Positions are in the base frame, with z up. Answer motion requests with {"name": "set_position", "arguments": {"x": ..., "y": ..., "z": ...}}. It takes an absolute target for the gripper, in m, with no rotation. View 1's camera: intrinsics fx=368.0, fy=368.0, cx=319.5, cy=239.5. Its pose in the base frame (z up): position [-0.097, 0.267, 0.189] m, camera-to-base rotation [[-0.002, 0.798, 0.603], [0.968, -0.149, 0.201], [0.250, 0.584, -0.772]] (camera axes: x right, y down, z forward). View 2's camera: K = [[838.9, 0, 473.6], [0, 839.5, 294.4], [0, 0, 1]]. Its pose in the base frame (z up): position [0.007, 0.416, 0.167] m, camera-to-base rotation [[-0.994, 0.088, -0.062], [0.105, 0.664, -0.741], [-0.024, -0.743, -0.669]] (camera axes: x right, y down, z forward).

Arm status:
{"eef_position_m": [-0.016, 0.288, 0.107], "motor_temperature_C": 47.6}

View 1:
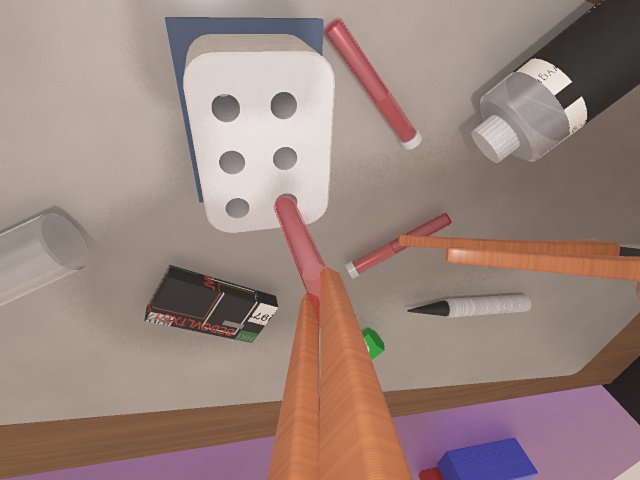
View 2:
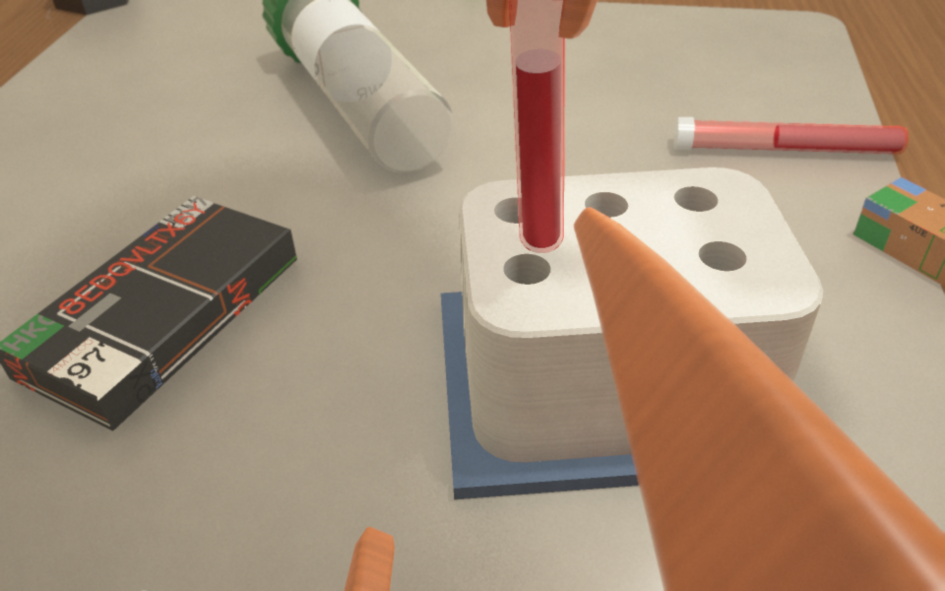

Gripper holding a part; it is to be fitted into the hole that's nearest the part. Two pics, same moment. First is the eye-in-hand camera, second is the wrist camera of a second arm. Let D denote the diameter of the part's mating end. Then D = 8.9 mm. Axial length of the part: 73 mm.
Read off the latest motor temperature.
47.6 C

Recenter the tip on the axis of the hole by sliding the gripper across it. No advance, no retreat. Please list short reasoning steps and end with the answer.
Now at [-0.016, 0.288, 0.107]
Move by [0.003, 0.002, 0.000]
x: -0.016 + 0.003 = -0.013
y: 0.288 + 0.002 = 0.290
z: 0.107 + 0.000 = 0.107
Final answer: {"name": "set_position", "arguments": {"x": -0.013, "y": 0.290, "z": 0.107}}
